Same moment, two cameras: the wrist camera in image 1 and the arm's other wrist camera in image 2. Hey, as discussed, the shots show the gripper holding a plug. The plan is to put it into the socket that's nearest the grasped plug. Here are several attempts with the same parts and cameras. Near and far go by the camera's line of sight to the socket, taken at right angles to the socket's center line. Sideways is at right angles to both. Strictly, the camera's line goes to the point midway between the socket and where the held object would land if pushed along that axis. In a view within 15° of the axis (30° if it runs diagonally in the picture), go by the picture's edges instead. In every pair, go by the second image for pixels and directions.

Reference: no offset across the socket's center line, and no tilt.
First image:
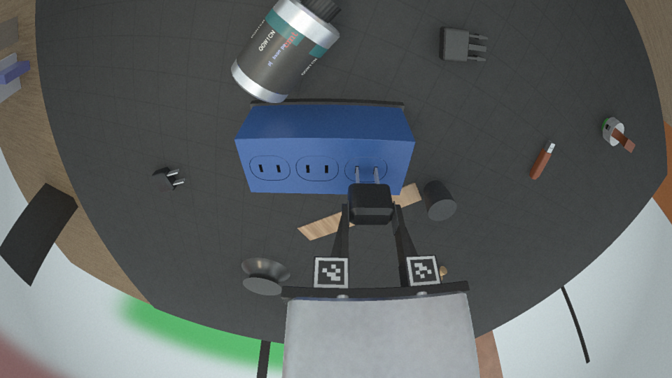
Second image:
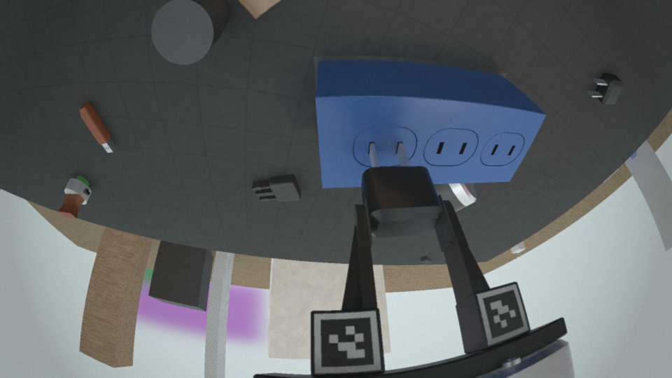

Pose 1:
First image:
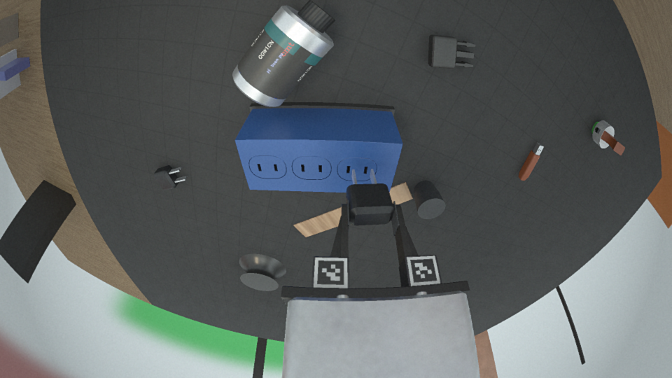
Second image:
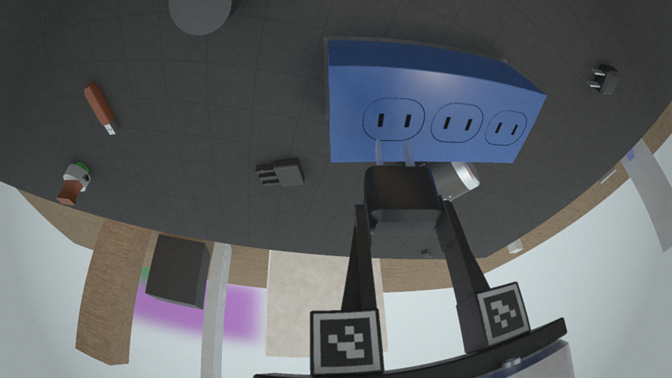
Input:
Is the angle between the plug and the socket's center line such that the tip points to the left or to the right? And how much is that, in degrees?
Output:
Right, 5 degrees
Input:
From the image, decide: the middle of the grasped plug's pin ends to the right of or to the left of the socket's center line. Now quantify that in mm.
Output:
Left, 5.0 mm
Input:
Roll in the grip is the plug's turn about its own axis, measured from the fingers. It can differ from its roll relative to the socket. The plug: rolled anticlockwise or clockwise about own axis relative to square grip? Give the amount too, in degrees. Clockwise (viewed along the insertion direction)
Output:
0 degrees
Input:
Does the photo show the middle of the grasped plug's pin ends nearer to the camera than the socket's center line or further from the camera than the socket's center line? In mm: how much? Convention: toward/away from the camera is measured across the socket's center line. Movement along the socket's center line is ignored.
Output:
Further, 4.8 mm
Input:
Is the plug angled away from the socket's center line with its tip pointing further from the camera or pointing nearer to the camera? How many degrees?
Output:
Nearer, 2 degrees

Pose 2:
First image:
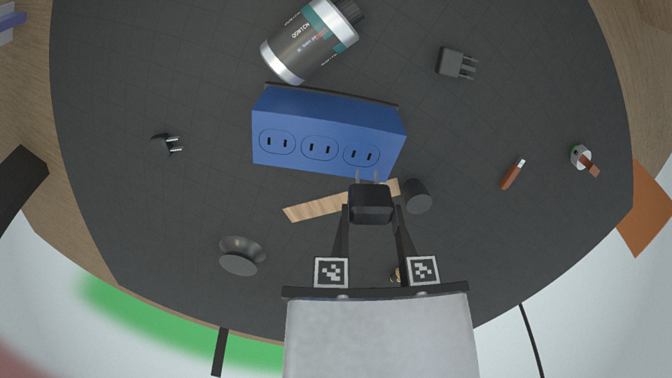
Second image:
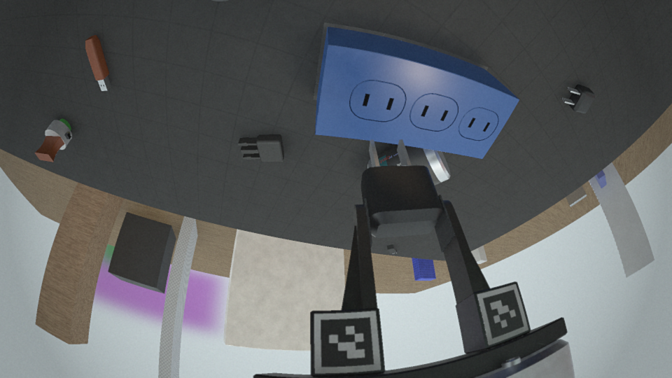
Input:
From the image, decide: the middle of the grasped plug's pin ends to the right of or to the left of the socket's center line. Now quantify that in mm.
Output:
Left, 3.1 mm
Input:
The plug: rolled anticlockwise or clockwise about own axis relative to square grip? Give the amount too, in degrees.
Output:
0 degrees
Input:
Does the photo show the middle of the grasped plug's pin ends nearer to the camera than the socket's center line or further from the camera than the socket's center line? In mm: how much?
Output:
Further, 5.4 mm
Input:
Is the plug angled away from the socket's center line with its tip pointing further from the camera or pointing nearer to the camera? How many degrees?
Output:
Nearer, 3 degrees

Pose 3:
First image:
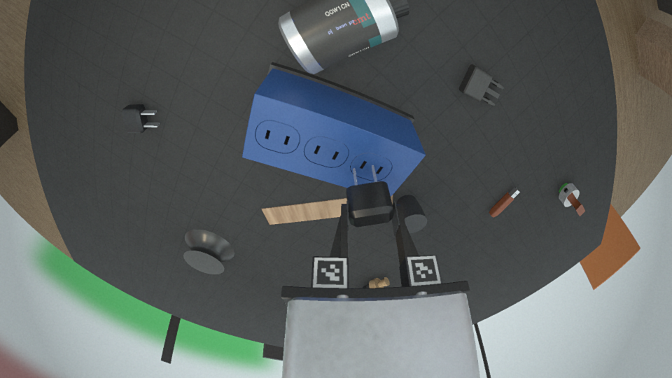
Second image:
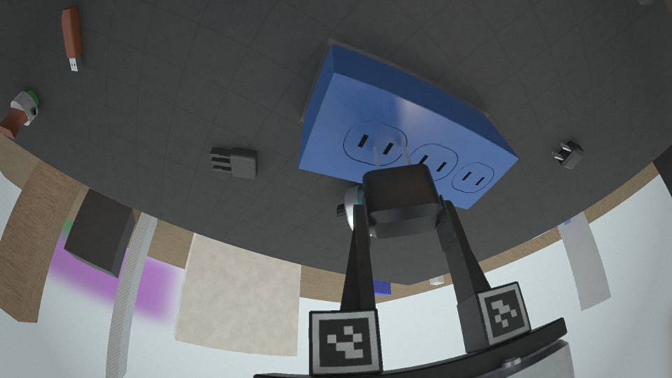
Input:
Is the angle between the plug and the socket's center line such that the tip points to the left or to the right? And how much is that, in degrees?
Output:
Right, 2 degrees
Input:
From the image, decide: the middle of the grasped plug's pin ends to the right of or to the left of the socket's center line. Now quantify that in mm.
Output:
Right, 5.2 mm
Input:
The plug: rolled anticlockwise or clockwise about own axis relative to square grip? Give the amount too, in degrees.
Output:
Anticlockwise, 12 degrees
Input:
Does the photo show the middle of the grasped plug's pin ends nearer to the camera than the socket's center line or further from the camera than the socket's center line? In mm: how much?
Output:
Further, 2.2 mm
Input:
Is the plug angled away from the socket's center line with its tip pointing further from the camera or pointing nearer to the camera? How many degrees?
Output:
Further, 2 degrees
